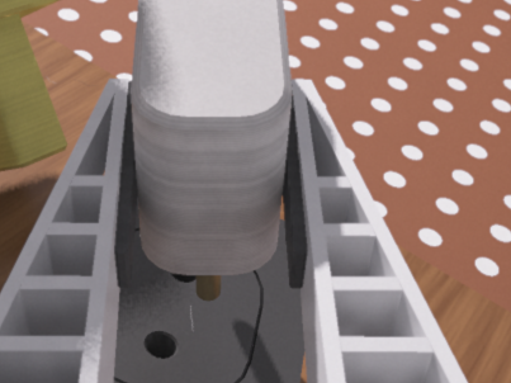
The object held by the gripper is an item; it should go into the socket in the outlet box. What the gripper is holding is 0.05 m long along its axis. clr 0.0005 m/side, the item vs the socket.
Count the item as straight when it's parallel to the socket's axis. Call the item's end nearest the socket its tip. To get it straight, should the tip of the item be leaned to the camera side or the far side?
Lean it 9° to the camera side.

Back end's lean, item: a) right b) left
b

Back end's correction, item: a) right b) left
a

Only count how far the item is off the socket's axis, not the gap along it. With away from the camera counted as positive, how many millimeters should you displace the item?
-5.7 mm

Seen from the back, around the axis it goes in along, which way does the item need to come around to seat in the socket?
Clockwise

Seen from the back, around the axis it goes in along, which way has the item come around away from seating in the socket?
Counterclockwise

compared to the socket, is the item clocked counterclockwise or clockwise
counterclockwise

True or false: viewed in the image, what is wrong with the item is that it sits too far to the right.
True
